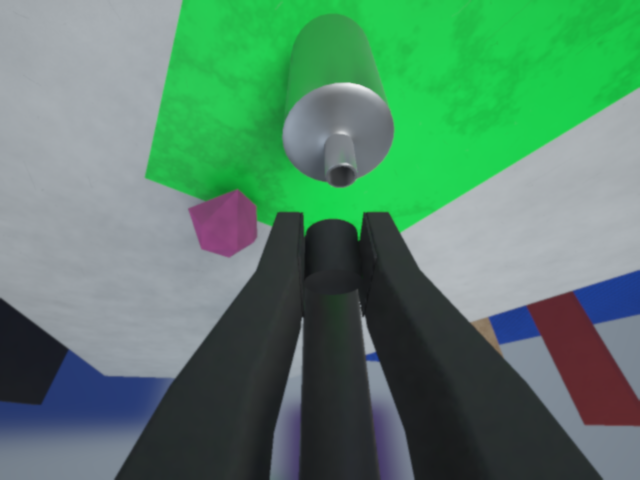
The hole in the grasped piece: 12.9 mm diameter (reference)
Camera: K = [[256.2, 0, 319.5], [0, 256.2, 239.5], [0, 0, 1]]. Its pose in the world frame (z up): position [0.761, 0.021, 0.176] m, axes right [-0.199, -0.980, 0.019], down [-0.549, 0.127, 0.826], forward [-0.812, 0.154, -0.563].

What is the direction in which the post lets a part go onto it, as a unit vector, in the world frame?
[0.00, 0.00, -1.00]
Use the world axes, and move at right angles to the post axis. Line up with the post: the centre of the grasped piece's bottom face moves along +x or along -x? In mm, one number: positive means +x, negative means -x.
-6.6
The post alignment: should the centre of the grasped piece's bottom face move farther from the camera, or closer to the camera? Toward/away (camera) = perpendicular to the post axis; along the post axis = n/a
Farther
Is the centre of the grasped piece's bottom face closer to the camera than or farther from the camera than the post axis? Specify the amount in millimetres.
6.1 mm closer
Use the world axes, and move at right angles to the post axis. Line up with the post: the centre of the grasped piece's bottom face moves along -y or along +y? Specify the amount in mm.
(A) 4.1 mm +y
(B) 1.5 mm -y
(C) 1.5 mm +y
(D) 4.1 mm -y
D
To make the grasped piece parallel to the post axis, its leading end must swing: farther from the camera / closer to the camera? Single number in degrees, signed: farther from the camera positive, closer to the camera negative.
-0.2
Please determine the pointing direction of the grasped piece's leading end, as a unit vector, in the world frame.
[0.00, -0.01, -1.00]
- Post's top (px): (341, 176)
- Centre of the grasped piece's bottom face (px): (331, 234)
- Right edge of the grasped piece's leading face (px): (357, 232)
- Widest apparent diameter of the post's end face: 33 px
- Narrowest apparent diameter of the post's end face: 25 px
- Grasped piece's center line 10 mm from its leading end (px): (332, 264)
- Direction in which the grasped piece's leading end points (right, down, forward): [-0.01, -0.82, 0.57]
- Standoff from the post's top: 30.8 mm
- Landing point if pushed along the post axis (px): (327, 165)
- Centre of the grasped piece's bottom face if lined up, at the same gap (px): (347, 244)
